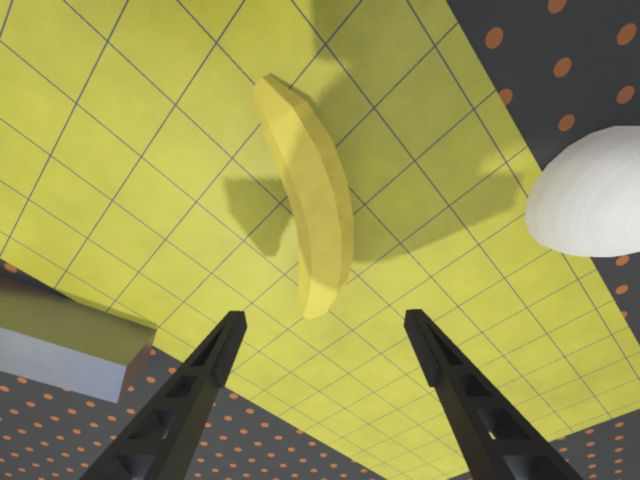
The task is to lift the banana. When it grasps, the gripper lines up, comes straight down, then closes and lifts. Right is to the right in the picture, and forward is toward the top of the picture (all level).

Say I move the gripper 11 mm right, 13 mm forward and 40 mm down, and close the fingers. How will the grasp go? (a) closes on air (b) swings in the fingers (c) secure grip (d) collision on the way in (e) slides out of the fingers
c

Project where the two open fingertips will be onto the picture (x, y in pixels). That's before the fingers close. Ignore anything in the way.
(282, 252) and (404, 250)

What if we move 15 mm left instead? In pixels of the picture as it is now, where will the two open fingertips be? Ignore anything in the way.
(212, 318) and (369, 317)

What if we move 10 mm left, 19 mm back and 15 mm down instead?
(241, 324) and (371, 323)
